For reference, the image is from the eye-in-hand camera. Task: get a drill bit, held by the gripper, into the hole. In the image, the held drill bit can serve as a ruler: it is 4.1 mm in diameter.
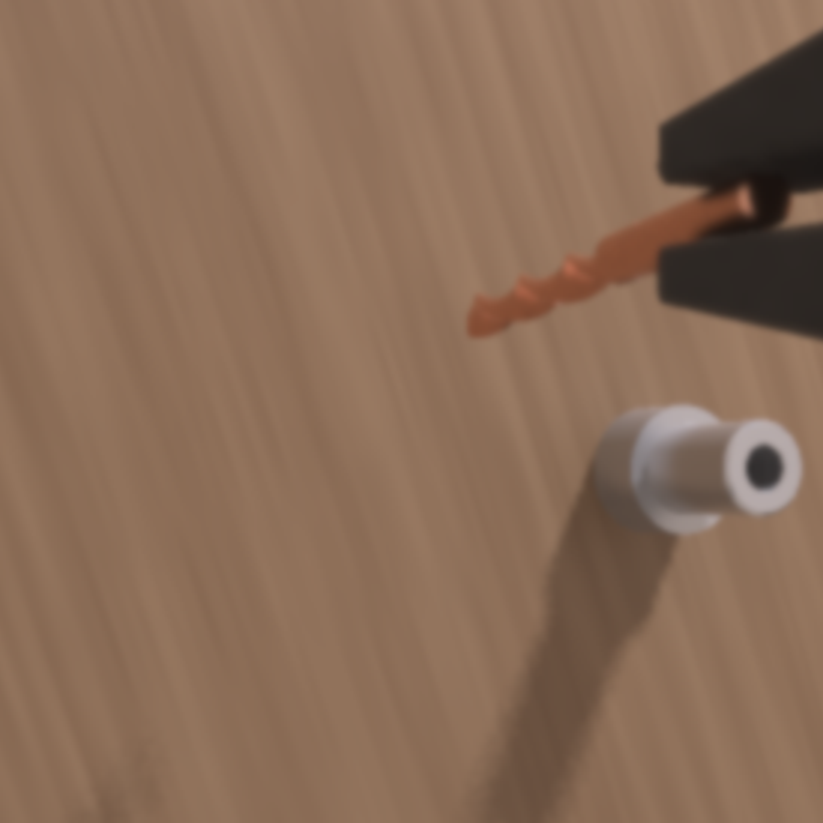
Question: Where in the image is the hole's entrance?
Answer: (765, 468)

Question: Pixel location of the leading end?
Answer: (477, 317)

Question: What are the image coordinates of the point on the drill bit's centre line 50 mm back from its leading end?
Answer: (735, 210)

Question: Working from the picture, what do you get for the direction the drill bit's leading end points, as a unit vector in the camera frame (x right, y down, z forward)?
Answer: [-0.45, 0.10, 0.89]

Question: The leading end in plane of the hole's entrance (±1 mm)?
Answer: no

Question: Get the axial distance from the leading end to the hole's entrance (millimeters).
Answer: 4.8 mm

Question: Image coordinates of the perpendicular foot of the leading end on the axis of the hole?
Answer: (793, 467)

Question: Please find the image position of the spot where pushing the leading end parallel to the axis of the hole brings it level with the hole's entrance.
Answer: (452, 321)

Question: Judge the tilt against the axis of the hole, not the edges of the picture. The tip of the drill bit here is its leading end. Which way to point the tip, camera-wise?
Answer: Toward the camera.

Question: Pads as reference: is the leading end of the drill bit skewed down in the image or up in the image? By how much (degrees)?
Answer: down, 5 degrees

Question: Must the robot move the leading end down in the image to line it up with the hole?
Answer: yes

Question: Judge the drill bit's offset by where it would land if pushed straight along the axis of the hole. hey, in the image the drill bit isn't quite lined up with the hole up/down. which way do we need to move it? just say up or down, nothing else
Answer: down

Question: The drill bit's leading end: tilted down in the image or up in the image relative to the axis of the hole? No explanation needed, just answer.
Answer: down

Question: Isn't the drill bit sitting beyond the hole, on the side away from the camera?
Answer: No

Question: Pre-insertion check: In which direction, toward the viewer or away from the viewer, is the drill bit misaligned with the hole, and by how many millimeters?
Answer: Toward the viewer, 34.2 mm
